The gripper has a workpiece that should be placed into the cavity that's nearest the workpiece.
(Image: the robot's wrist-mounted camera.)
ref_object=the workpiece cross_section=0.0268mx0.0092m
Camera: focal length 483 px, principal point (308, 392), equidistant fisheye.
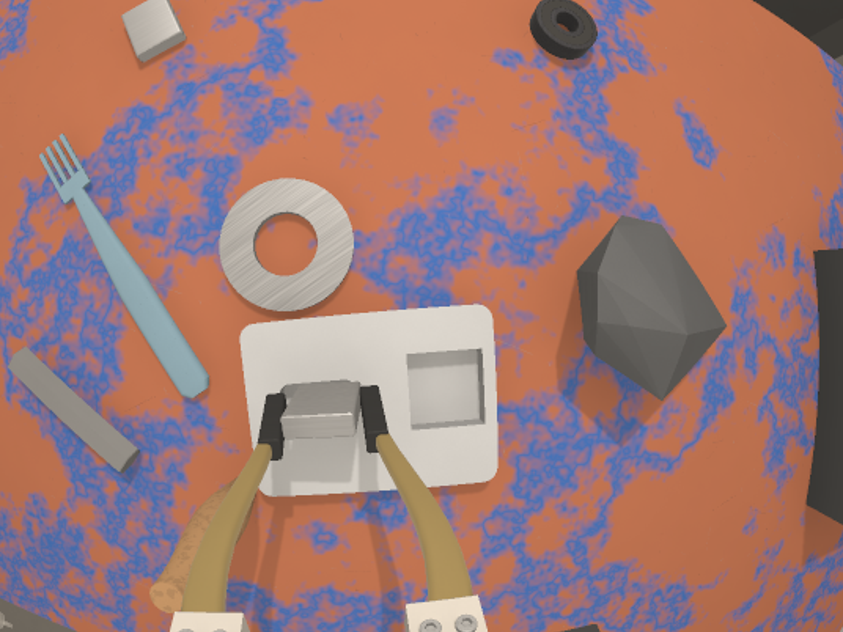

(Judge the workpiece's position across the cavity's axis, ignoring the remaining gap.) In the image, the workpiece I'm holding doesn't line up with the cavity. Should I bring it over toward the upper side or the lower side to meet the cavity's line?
lower

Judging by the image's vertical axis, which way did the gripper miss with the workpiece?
Up

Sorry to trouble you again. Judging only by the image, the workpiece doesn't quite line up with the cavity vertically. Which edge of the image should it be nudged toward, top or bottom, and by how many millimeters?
Bottom, 3.9 mm

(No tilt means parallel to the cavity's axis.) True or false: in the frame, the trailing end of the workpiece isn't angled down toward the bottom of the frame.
False

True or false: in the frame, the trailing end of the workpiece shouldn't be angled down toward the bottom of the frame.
True

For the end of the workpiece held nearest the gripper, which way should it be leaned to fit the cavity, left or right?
right

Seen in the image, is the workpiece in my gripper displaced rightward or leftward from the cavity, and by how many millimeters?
Rightward, 5.6 mm
